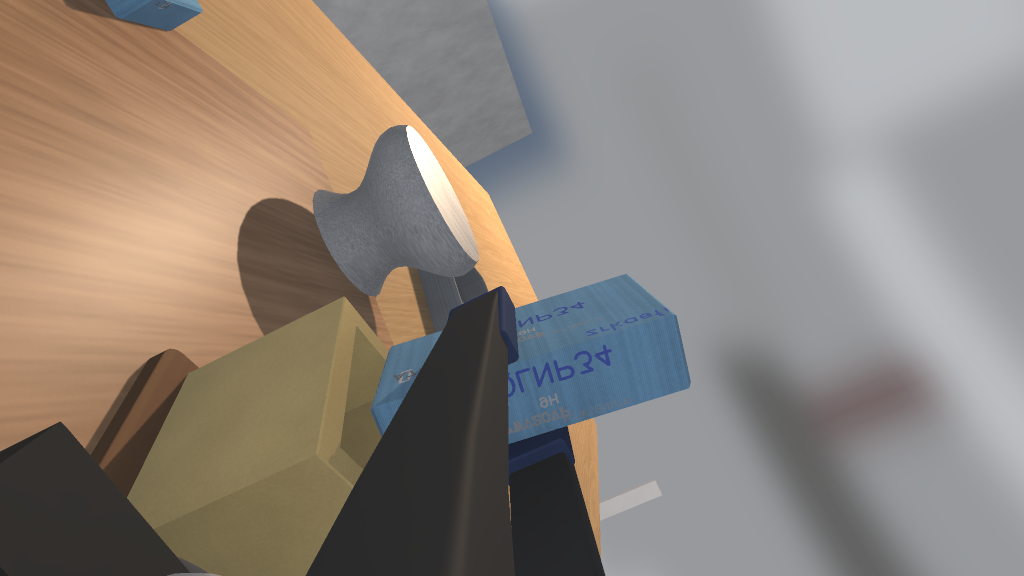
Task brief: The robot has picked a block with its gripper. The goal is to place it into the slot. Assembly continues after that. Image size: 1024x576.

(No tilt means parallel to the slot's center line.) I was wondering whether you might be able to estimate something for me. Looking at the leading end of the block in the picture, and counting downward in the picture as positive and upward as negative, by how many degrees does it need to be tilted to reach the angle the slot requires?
+8°
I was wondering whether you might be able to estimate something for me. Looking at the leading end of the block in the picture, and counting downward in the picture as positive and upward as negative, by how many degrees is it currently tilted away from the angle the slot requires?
-8°
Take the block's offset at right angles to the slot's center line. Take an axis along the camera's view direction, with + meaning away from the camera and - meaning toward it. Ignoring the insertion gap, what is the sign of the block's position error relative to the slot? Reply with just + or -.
+
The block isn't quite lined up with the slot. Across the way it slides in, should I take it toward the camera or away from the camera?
toward
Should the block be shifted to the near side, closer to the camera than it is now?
Yes
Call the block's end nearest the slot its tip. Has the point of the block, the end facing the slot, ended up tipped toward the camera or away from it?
Toward the camera
